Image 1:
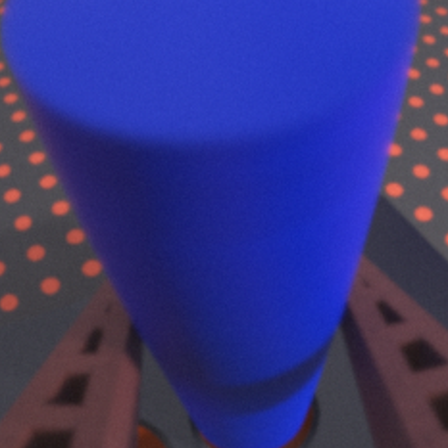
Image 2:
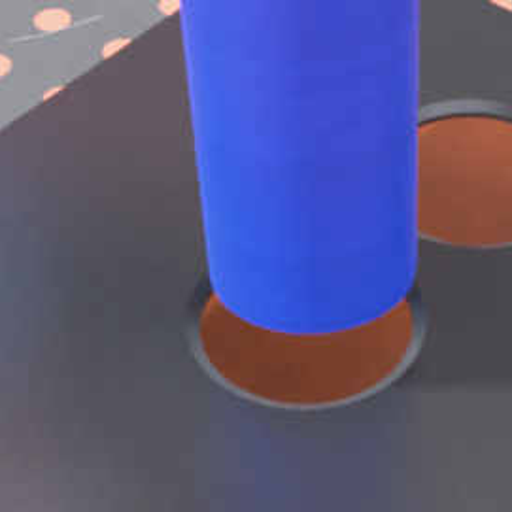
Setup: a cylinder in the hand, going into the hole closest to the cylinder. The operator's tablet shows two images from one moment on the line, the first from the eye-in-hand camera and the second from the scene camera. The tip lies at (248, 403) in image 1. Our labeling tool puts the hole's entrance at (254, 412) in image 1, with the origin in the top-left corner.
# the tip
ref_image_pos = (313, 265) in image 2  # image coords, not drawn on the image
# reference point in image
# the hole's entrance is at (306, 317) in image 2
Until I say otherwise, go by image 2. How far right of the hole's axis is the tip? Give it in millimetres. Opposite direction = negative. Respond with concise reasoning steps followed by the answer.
Tip at (313, 265), hole at (306, 317)
Gap along the axis ≈ 10.0 mm
Pushed straight in, it lands at (314, 313)
Its miss has a component of 8.3 px right
Scale that way ≈ 6.57 px/mm
Offset = 8.3 / 6.57 = 1.3 mm
Answer: 1.3
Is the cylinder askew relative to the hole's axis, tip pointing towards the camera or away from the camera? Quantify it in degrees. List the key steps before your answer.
Tip at (313, 265)
30 mm back along its center line: (304, 88)
If it were straight, that would be at (308, 102)
The difference has a component of 15.9 px away from the camera
At about 4.84 px/mm, that's 15.9 / 4.84 = 3.3 mm
Its tail end leans asin(3.3 / 30) = 6° that way, so its tip points towards the camera
Answer: 6 degrees towards
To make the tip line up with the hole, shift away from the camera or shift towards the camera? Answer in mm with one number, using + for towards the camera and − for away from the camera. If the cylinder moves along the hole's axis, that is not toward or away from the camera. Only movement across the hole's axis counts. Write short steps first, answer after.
Image 2: tip at (313, 265), hole at (306, 317)
Image 1: tip at (248, 403), hole at (254, 412)
Let g be the gap along the axis, d the offset away from image 2's camera, and s the offset to the right in image 2
s ≈ 1.3 mm
In image 2 it looks 7.5 mm out along the axis: 0.69 g + 0.73 d = 7.5
In image 1 it looks 2.7 mm out along the axis: 0.3 g - 0.9 d + 0.31 s = 2.7
Solving: g = 10.0 mm, d = 0.8 mm
Answer: 0.8
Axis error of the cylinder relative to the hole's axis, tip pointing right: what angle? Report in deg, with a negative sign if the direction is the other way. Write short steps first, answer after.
Tip at (313, 265)
30 mm back along its center line: (304, 88)
If it were straight, that would be at (308, 102)
The difference has a component of 4.3 px left
At about 7.56 px/mm, that's 4.3 / 7.56 = 0.6 mm
Its tail end leans asin(0.6 / 30) = 1° that way, so its tip points right
Answer: 1
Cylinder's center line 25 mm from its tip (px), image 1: (246, 381)
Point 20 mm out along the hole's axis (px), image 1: (254, 390)
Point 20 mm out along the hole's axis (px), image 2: (302, 219)
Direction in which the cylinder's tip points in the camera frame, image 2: [0.03, 0.70, 0.71]
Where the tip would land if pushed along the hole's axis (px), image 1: (249, 413)
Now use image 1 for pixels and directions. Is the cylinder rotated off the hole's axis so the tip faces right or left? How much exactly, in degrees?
1 degree right
